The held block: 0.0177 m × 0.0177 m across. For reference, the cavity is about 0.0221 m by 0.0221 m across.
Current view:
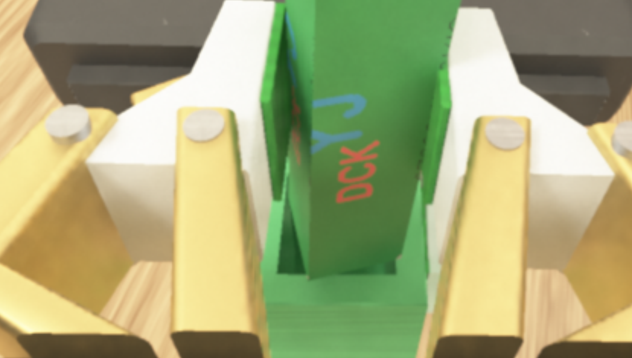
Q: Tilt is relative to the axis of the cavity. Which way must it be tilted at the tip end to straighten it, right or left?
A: right
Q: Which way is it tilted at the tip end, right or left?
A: left
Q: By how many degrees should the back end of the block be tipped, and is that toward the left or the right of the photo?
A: 2°, toward the left.
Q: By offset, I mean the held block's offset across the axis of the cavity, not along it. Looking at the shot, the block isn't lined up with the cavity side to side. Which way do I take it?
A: Left
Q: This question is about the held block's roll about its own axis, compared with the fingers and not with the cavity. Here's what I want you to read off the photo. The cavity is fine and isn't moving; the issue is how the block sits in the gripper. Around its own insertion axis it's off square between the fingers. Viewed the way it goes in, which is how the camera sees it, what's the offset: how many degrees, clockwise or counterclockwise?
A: 17 degrees counterclockwise
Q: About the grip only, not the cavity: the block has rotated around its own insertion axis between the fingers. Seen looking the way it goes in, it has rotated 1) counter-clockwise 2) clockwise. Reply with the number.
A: 1
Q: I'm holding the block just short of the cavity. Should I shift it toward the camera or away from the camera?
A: I should shift it away from the camera.
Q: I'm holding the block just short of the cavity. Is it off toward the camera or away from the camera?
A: It's off toward the camera.
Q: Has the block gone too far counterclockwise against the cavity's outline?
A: Yes
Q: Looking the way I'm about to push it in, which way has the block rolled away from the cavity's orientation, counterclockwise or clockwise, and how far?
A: Counterclockwise, 16°.
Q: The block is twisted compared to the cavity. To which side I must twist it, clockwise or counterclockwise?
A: Clockwise
